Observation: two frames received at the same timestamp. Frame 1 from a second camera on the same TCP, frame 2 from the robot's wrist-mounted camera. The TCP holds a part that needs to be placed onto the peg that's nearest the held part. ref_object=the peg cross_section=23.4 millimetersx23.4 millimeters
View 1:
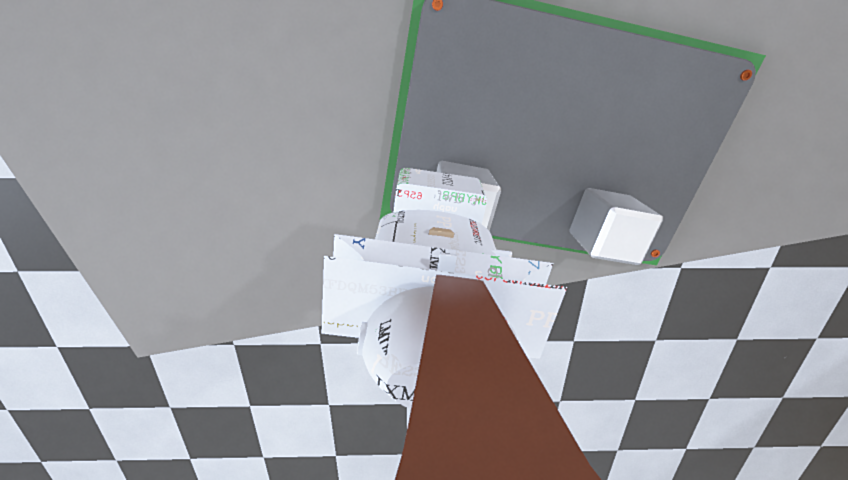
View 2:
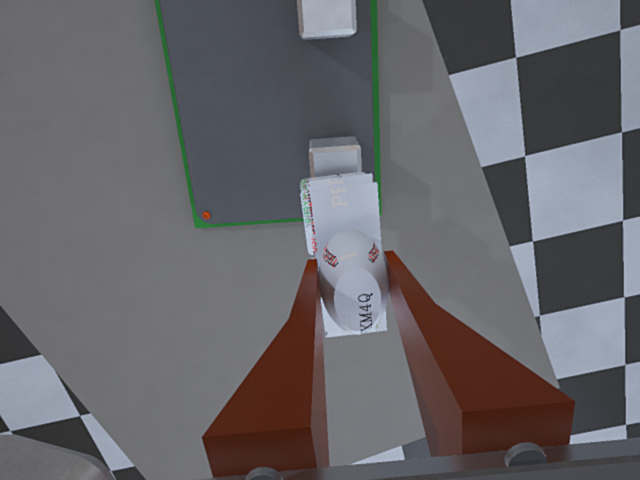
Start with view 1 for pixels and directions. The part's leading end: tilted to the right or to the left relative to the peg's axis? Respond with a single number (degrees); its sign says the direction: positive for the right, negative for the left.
2
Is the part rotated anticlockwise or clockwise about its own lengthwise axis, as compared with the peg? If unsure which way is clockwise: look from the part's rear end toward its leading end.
Anticlockwise
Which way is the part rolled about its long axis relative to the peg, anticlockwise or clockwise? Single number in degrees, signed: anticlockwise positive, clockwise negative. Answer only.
3
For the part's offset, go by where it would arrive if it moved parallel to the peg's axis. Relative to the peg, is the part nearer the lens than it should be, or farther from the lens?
Nearer
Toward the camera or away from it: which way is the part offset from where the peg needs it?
Toward
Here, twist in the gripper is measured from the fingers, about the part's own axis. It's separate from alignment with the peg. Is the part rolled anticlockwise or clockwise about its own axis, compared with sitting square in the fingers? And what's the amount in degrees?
0°
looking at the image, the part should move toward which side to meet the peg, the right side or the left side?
the right side
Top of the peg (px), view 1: (466, 211)
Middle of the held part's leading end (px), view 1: (434, 210)
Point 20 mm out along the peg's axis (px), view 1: (473, 232)
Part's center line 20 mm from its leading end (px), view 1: (435, 234)
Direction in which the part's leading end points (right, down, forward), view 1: [0.00, -0.46, 0.89]
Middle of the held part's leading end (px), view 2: (336, 206)
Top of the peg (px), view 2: (336, 173)
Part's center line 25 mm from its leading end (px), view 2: (340, 226)
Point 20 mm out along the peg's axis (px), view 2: (338, 184)
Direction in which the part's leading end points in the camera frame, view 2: [-0.04, -0.39, 0.92]
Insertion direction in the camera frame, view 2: [-0.01, -0.36, 0.93]
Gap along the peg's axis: 7 mm
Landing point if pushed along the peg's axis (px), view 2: (335, 201)
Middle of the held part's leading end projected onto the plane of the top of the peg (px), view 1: (433, 203)
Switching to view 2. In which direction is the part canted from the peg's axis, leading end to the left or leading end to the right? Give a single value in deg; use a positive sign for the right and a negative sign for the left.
-2
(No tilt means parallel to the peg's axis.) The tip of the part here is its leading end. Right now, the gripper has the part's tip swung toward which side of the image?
Left
